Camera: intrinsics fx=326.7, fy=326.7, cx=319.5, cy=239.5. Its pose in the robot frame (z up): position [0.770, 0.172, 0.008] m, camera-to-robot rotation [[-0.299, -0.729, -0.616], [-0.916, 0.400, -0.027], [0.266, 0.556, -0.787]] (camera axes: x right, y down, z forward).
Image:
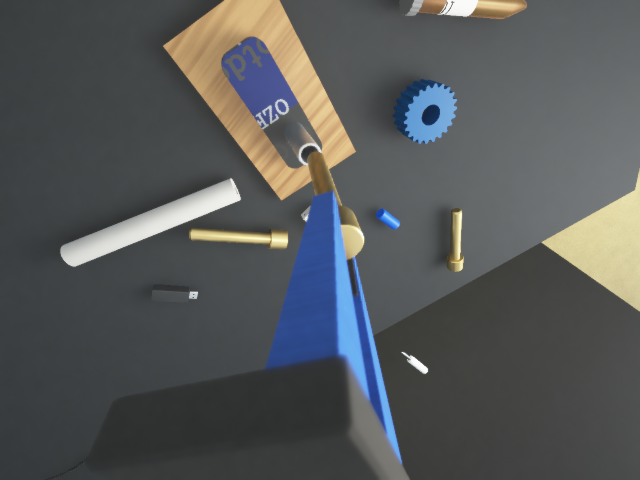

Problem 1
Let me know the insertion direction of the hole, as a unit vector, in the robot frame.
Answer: [0.00, 0.00, -1.00]
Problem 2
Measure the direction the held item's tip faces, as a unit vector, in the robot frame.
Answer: [-0.01, -0.14, -0.99]
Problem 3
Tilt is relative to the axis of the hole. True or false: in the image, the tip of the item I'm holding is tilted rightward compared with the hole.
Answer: True
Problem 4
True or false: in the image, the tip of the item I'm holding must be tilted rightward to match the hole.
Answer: False
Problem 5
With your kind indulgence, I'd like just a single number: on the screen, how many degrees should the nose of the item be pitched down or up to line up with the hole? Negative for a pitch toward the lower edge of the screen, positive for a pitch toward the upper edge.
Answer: -2°
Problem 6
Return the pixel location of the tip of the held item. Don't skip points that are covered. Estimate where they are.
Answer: (315, 159)
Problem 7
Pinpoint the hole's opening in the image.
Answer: (309, 154)
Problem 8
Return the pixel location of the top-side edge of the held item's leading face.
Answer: (315, 152)
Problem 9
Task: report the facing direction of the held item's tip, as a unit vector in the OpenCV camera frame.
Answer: [-0.13, -0.60, 0.79]
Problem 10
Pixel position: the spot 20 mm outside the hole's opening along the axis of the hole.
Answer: (319, 168)
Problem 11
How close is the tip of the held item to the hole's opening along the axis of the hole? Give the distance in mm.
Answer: 8.6 mm
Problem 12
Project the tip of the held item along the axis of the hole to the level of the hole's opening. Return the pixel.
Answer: (311, 153)
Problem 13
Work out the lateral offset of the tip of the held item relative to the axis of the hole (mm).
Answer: 1.3
